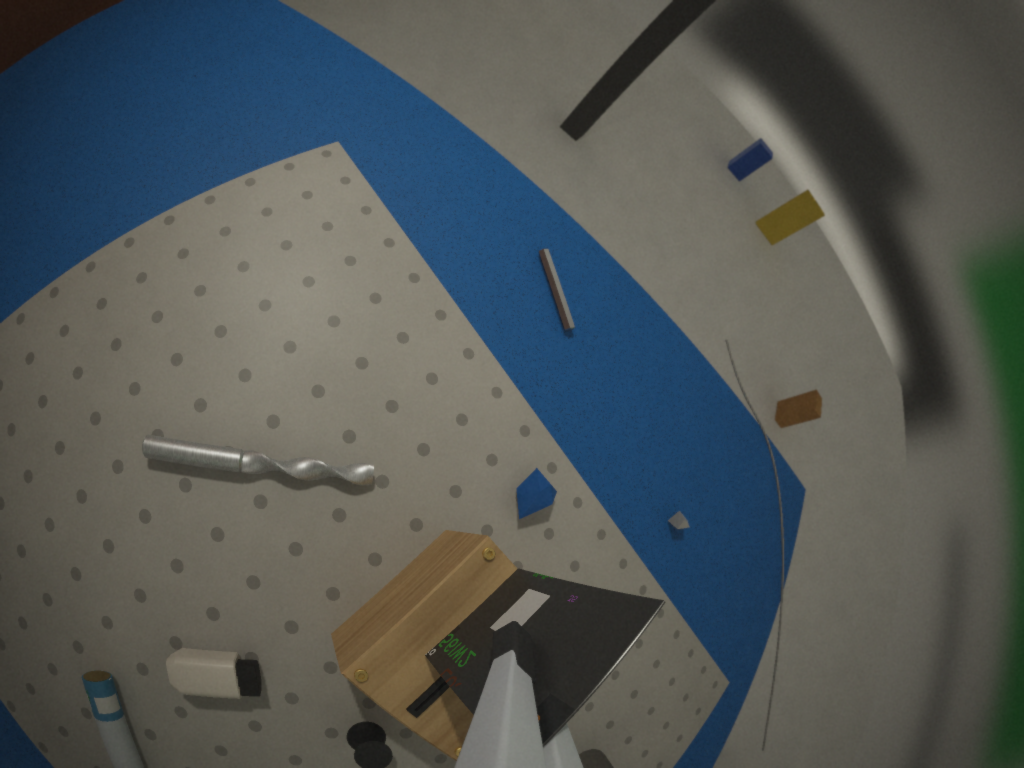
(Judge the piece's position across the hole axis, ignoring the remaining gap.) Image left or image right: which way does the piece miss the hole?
Image right

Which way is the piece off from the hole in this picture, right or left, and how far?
Right, 5.3 mm

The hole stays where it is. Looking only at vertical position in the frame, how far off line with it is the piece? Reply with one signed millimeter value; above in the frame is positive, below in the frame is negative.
+24.8 mm

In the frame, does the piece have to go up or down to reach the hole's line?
It has to go down in the frame.

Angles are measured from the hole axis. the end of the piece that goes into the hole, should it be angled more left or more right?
left

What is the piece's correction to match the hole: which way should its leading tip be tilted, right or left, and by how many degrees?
Left, 2 degrees

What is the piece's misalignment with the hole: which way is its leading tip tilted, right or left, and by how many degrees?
Right, 2 degrees

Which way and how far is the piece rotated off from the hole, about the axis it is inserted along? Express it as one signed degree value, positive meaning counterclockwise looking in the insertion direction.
-2°

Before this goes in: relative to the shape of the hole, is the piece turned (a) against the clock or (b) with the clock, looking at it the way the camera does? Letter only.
b
